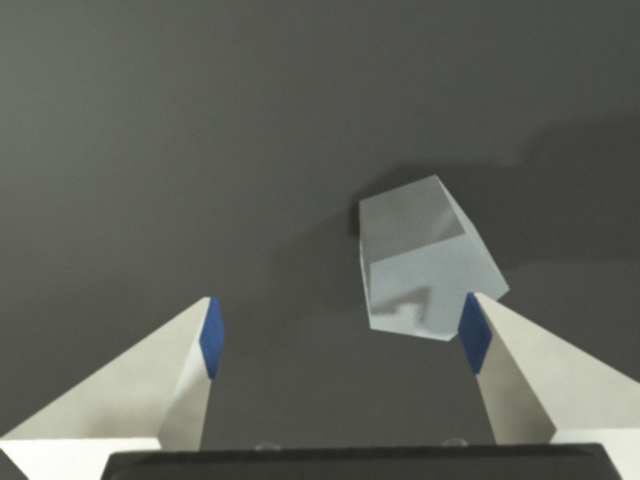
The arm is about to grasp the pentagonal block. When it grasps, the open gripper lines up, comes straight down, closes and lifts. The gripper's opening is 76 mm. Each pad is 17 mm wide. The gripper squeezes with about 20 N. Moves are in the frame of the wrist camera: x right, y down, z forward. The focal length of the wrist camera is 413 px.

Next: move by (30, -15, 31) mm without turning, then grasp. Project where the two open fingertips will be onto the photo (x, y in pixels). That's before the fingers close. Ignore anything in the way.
(316, 263) and (510, 260)

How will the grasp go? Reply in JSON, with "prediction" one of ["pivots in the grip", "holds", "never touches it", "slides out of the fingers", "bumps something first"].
{"prediction": "holds"}

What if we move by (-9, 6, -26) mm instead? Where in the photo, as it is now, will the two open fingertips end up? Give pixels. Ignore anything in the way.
(159, 356) and (458, 351)

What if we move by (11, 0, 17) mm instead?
(263, 307) and (476, 303)

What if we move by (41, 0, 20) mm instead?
(347, 305) and (555, 301)

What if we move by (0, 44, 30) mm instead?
(239, 414) and (435, 410)

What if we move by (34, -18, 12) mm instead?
(328, 258) and (548, 254)

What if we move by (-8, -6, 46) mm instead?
(227, 281) and (405, 278)

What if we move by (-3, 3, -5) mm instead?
(206, 327) and (456, 323)
